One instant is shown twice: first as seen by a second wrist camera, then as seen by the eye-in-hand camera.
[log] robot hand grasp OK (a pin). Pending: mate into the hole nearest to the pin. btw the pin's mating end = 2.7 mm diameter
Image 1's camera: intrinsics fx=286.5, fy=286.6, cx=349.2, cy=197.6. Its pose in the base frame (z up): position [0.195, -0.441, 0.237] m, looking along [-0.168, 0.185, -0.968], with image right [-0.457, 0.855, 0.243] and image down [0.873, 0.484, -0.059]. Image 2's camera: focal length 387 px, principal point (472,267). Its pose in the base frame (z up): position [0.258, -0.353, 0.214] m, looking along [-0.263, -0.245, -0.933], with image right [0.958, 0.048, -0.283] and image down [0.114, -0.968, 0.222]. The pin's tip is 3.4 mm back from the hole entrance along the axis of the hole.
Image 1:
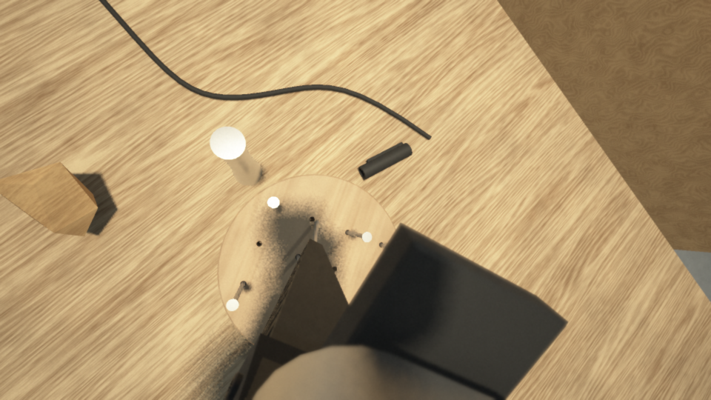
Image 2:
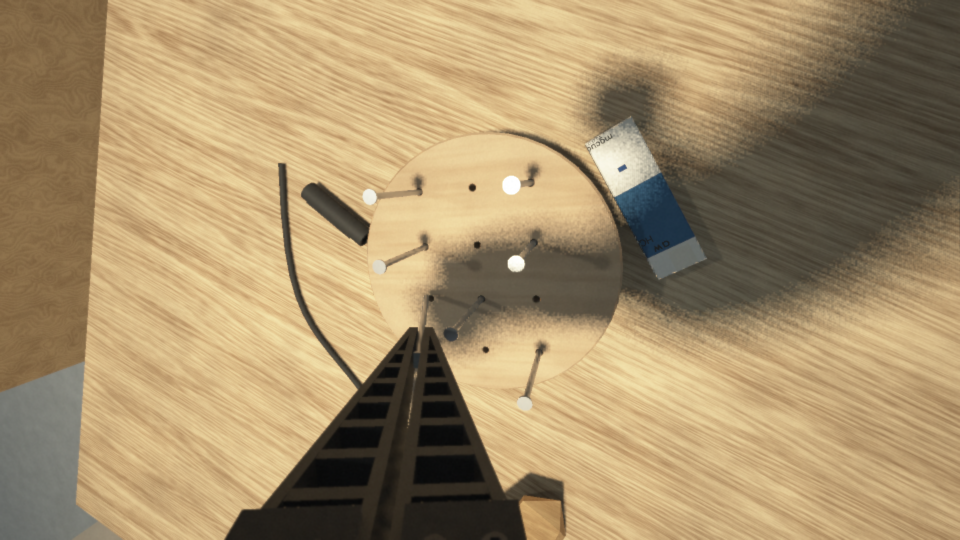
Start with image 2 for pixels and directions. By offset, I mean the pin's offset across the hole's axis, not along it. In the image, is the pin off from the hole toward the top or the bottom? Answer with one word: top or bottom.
top
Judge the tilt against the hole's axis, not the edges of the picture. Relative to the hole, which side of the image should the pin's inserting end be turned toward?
Right
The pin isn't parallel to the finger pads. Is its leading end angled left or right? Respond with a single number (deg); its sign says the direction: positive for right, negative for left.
0
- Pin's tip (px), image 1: (317,220)
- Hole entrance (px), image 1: (312,219)
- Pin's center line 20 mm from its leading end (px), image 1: (316,230)
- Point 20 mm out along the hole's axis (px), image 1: (315,219)
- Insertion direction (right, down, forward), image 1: [-0.24, 0.06, 0.97]
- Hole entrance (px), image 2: (430,298)
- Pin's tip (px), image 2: (426,294)
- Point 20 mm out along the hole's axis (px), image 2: (414,311)
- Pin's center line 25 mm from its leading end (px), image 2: (424,312)
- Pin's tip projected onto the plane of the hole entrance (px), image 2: (429,292)
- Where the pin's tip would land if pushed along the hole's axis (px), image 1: (316,220)
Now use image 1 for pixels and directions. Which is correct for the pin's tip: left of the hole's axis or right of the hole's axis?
Right
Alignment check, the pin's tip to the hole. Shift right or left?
Left
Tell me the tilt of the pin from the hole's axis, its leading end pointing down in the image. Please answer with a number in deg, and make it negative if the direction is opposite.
-18
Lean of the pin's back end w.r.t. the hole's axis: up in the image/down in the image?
Down
